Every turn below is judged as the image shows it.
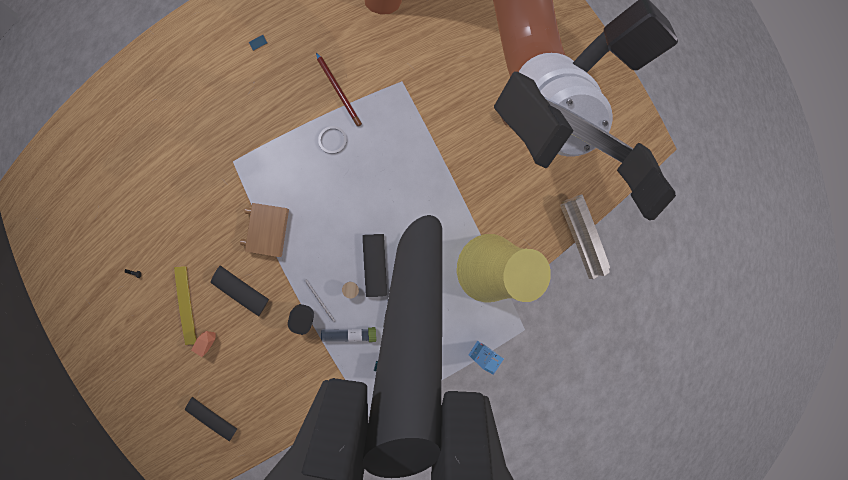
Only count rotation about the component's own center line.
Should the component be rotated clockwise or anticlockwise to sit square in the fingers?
anticlockwise

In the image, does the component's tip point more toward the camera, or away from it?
away
